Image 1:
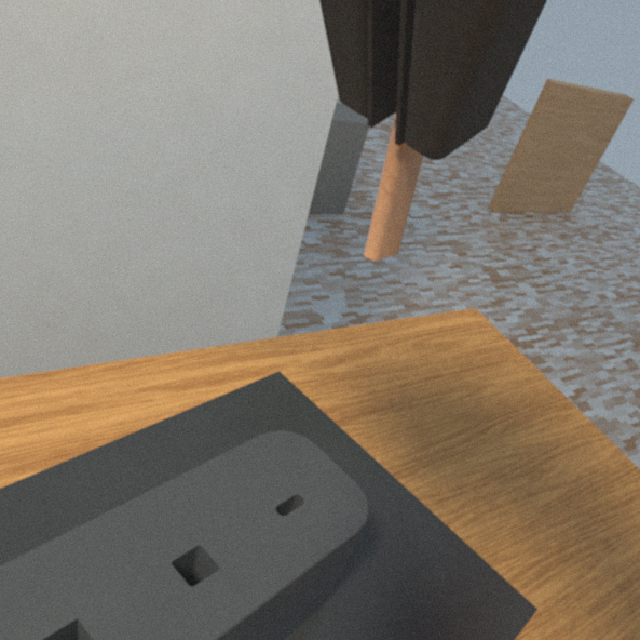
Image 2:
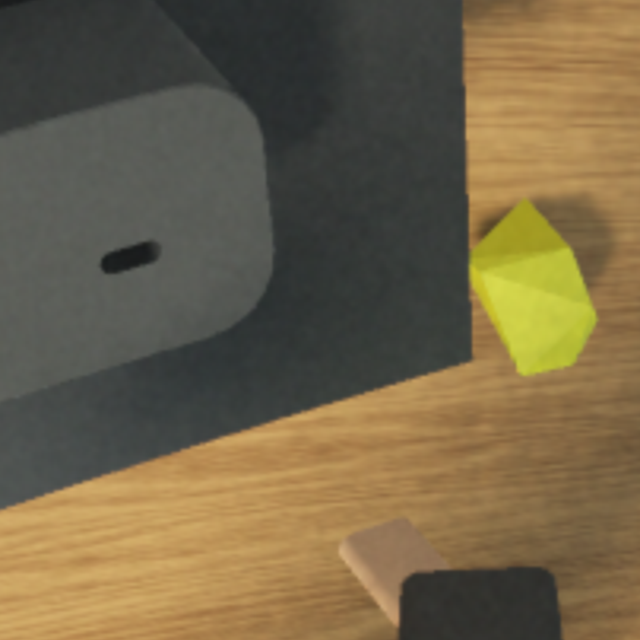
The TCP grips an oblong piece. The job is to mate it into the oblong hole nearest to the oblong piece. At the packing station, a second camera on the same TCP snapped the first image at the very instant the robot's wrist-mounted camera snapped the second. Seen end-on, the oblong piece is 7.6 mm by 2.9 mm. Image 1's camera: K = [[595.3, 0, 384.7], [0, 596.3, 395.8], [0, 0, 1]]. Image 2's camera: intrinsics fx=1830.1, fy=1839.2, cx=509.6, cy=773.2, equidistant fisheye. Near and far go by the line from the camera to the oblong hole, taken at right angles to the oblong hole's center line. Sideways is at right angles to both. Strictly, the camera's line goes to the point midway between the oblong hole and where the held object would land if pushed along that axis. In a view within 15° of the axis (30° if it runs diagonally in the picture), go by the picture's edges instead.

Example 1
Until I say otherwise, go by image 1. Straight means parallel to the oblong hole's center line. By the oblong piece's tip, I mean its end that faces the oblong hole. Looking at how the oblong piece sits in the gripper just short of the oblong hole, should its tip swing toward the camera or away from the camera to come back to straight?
Its tip should swing 3.7° away from the camera.
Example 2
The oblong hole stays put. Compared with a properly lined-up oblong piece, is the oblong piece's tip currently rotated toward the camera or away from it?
The tip is rotated 3.7° toward the camera.
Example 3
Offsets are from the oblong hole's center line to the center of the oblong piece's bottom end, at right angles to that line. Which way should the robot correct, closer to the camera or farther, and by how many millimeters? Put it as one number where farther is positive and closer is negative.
-5 mm
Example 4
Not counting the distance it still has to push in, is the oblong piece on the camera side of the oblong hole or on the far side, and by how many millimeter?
On the far side, 5 mm.
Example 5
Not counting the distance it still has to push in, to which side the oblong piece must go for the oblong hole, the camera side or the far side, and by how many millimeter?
To the camera side, 5 mm.
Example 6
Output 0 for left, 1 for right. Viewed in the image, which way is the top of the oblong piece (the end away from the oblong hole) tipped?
0
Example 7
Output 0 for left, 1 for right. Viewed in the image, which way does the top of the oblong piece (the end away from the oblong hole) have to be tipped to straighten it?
1
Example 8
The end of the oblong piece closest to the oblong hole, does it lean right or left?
It leans right.
